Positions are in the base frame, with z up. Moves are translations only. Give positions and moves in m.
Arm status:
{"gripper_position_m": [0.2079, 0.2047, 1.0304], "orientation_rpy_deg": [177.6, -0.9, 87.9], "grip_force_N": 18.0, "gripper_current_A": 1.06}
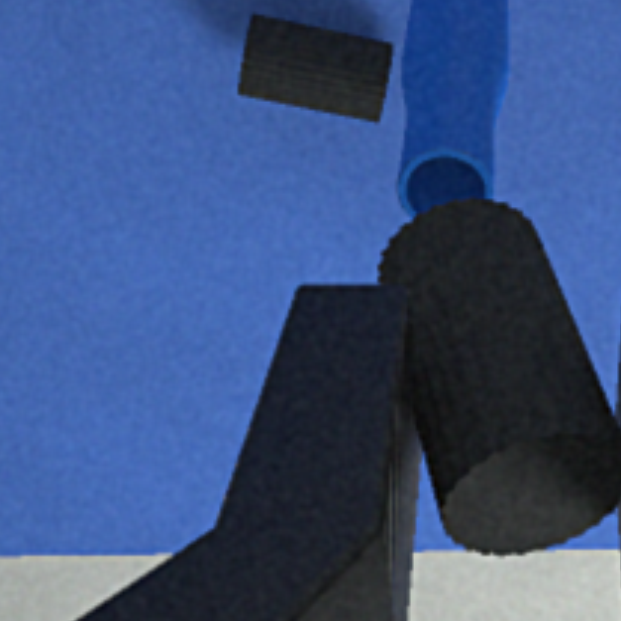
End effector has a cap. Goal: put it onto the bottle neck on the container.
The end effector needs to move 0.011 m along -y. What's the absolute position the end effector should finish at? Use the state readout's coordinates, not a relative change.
[0.2079, 0.1937, 1.0304]

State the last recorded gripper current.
1.06 A
